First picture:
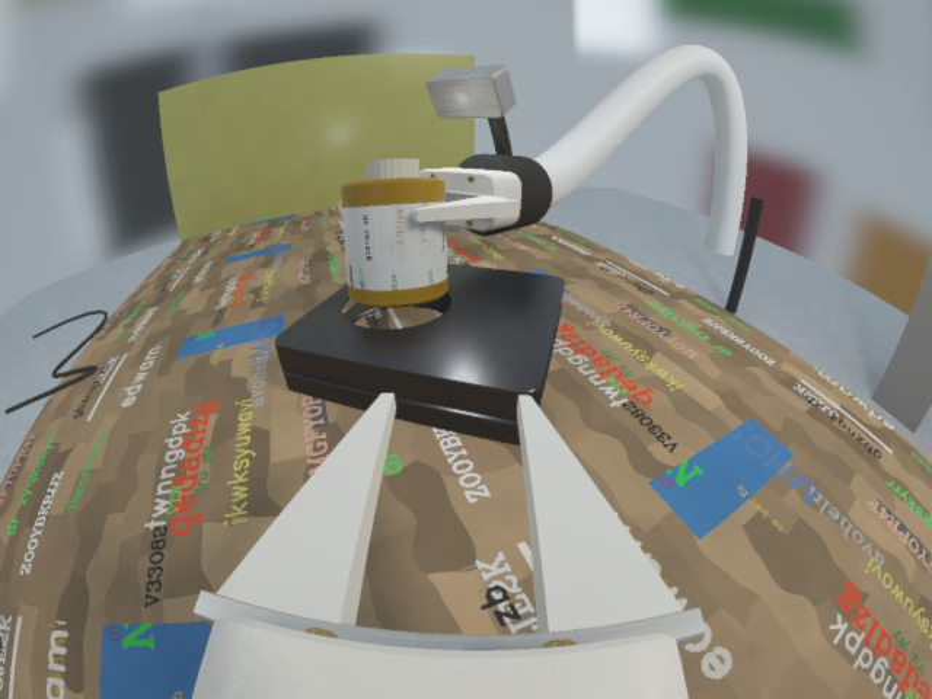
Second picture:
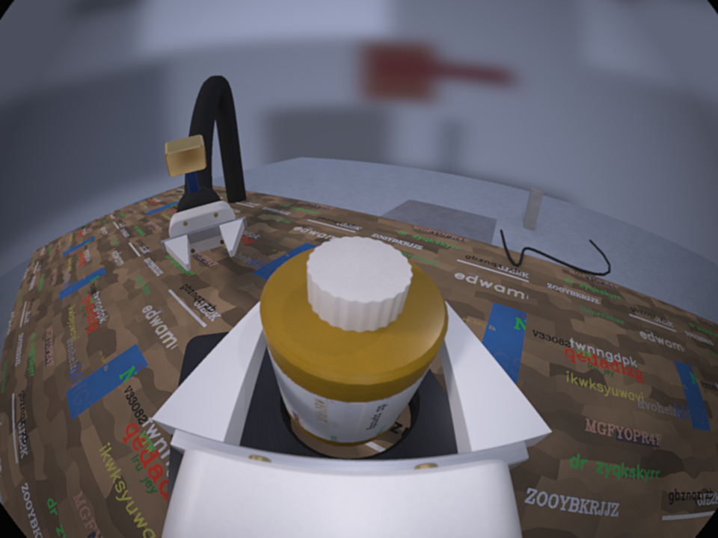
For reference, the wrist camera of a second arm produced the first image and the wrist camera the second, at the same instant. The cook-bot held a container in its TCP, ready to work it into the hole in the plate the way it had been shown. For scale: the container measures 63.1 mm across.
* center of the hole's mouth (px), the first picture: (396, 300)
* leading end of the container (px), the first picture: (398, 294)
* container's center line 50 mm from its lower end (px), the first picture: (394, 215)
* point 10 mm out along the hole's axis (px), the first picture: (394, 286)
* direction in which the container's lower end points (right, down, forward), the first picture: [0.01, 0.92, 0.39]
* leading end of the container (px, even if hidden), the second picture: (344, 391)
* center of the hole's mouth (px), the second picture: (349, 396)
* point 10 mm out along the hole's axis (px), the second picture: (349, 386)
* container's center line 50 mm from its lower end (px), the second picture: (351, 335)
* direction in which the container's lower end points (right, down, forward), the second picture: [-0.10, 0.80, 0.59]
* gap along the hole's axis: 5.3 mm
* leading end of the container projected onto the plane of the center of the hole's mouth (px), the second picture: (344, 396)
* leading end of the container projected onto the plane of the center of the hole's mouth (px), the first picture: (399, 301)
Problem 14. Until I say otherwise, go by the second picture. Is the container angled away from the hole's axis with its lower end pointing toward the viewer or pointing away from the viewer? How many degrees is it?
away, 8°
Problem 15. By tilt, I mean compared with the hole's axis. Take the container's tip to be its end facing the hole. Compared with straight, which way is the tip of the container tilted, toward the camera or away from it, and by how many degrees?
Away from the camera, 8°
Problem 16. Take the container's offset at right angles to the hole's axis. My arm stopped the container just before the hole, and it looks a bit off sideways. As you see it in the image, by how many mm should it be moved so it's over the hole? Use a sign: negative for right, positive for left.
-2.8 mm
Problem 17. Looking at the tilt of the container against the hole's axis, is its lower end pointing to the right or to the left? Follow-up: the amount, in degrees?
left, 5°
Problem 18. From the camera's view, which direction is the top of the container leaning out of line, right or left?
Right
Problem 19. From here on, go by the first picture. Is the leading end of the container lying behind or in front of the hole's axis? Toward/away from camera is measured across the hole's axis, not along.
in front
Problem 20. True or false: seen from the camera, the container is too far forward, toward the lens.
True
